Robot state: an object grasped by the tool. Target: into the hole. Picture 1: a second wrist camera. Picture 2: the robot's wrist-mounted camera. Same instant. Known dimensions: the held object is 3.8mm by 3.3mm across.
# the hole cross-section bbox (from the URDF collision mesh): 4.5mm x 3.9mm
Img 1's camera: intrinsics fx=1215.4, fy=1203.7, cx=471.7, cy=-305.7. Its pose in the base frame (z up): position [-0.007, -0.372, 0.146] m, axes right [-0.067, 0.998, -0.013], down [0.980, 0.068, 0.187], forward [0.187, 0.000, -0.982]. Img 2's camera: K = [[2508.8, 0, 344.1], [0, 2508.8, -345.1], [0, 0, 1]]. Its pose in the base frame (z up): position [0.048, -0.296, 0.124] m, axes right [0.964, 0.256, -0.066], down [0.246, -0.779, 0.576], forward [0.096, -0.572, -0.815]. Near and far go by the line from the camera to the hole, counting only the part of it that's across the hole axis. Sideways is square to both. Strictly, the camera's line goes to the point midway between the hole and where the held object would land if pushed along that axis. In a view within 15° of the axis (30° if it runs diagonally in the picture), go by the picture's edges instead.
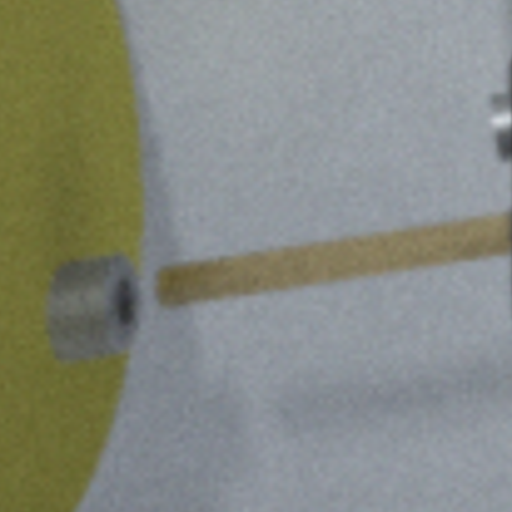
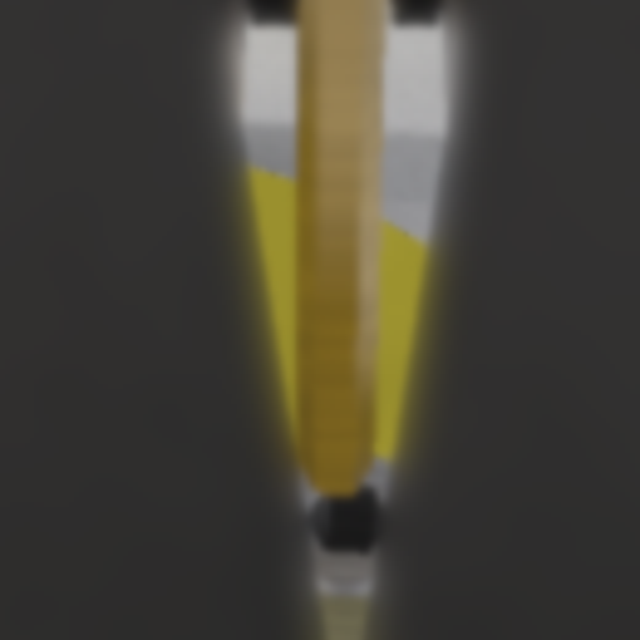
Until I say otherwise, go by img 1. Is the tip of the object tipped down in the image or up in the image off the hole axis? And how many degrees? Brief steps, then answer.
Tip at [161, 287]
30 mm back along its center line: [487, 236]
If it were straight, that would be at [486, 233]
The difference has a component of 2.7 px down in the image
At about 12.14 px/mm, that's 2.7 / 12.14 = 0.2 mm
Its tail end leans asin(0.2 / 30) = 0° that way
Answer: 0°
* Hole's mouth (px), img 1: [125, 301]
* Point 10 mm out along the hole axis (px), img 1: [233, 284]
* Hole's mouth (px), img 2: [348, 517]
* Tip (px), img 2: [335, 467]
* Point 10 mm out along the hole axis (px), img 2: [349, 384]
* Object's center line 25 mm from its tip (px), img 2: [339, 96]
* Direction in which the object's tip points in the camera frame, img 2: [-0.01, 0.82, 0.58]
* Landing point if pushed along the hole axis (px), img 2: [335, 511]
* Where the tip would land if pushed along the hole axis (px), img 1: [125, 293]
